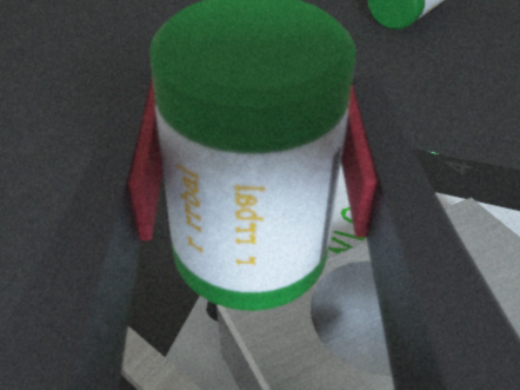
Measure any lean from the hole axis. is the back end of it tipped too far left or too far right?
right
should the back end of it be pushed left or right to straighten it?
left
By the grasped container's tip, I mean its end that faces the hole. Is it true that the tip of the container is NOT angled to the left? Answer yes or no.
no
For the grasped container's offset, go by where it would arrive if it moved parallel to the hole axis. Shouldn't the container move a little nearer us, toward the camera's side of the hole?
No
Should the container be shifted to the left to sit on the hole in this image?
No
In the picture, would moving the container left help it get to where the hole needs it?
No
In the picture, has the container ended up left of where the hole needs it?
Yes
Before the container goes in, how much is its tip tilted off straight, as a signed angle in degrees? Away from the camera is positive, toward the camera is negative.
+3.9°
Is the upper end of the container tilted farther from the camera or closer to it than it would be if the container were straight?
closer
